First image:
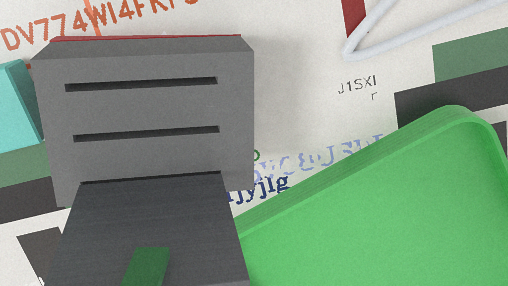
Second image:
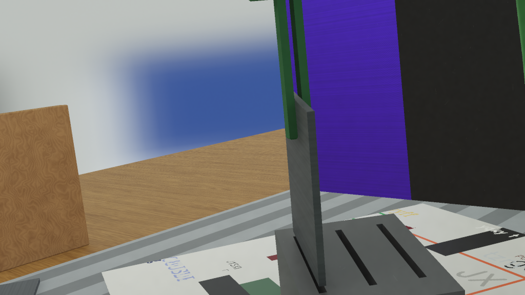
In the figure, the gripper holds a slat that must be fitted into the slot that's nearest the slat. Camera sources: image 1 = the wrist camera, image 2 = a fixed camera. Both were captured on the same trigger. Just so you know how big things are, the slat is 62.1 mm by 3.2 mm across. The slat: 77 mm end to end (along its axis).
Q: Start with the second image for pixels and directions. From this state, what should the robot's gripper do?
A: It's lined up and straight, so push it straight in.
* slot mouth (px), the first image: [152, 179]
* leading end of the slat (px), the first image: [152, 182]
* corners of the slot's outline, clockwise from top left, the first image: [80, 181], [221, 170], [221, 177], [81, 188]
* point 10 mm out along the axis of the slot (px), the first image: [152, 189]
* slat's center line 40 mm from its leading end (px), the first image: [150, 230]
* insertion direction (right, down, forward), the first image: [-0.18, -0.38, 0.91]
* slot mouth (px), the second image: [308, 261]
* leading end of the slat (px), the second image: [308, 256]
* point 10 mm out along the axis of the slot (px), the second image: [306, 242]
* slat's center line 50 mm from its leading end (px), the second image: [300, 155]
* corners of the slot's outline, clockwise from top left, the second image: [293, 236], [299, 235], [327, 292], [319, 293]
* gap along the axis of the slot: 3 mm
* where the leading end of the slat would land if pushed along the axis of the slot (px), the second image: [308, 261]
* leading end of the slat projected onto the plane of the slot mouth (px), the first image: [152, 179]
